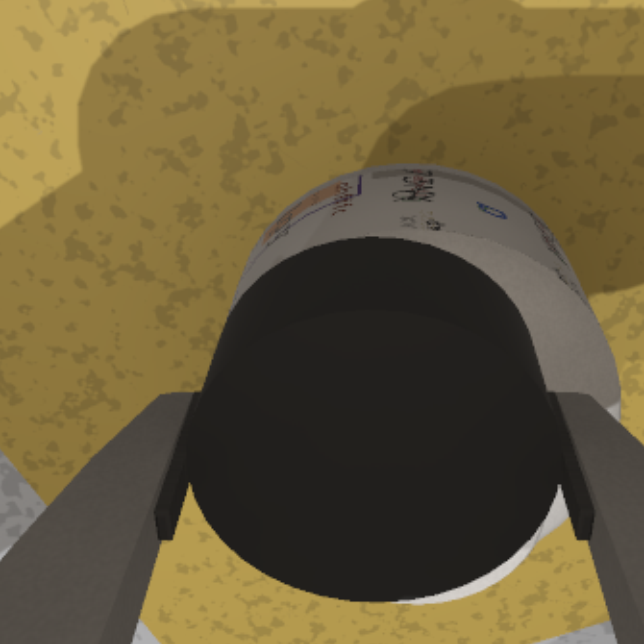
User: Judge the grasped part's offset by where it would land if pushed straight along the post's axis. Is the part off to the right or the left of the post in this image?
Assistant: The left

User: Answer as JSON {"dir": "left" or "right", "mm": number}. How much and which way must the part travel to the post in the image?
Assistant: {"dir": "right", "mm": 6.6}

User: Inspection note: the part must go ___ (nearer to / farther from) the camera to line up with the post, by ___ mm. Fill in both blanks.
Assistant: Farther from, 30.6 mm
